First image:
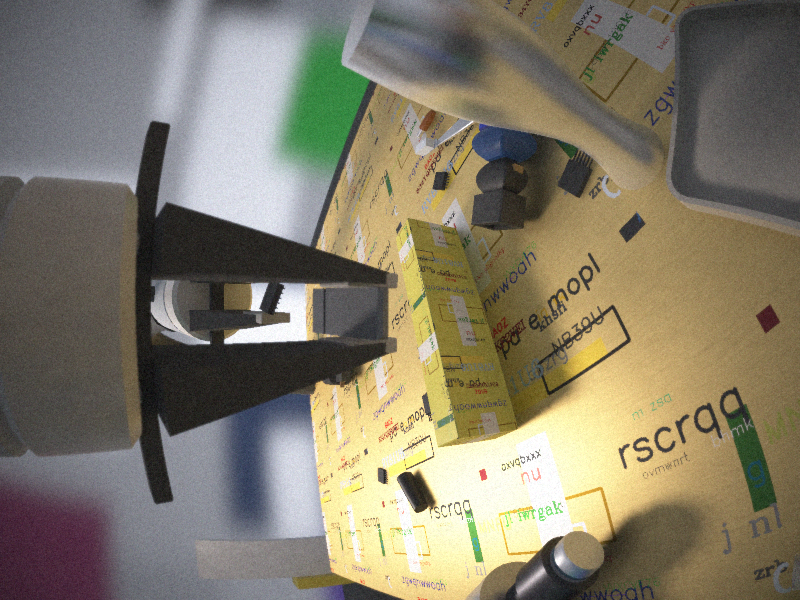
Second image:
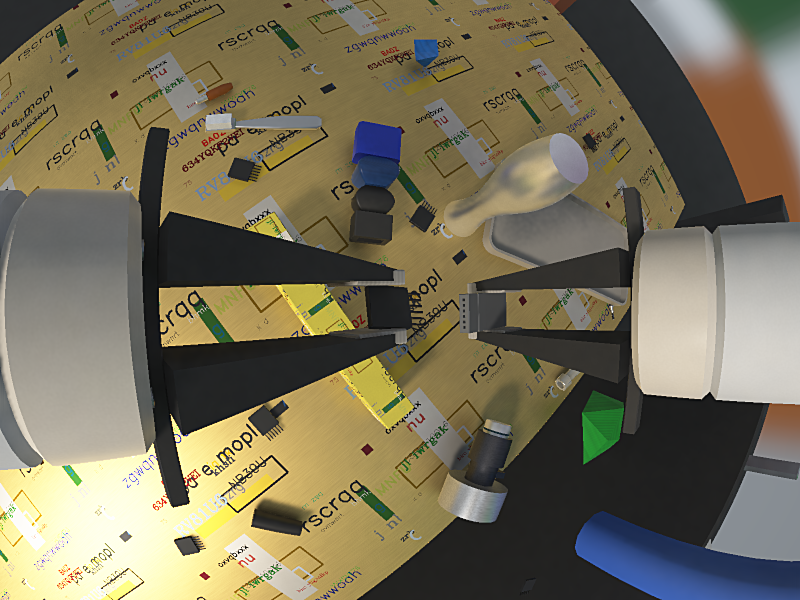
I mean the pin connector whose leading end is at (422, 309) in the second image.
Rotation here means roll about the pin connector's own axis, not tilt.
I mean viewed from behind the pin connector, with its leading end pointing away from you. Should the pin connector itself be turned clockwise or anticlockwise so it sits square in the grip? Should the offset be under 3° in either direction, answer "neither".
Clockwise
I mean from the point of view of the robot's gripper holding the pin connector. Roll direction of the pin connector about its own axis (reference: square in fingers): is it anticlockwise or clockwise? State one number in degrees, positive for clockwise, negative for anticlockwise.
-19
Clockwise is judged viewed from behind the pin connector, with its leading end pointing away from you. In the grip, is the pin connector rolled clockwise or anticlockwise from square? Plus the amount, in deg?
Anticlockwise, 19°
